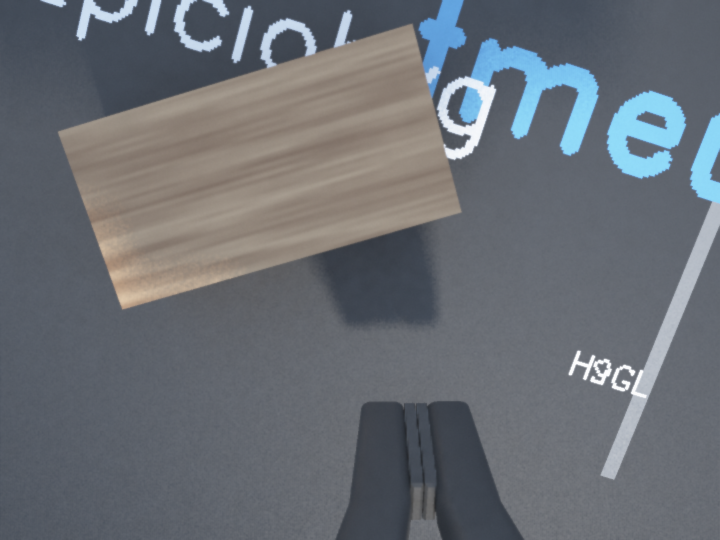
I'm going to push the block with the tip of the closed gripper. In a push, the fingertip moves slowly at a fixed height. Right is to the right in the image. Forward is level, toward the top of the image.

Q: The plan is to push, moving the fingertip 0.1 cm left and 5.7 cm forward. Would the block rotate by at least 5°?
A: Yes.

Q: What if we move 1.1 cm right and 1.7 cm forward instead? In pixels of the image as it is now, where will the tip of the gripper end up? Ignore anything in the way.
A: [471, 337]

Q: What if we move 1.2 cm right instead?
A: [475, 418]

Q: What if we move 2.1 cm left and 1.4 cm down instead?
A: [315, 393]

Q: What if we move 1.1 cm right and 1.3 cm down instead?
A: [459, 394]
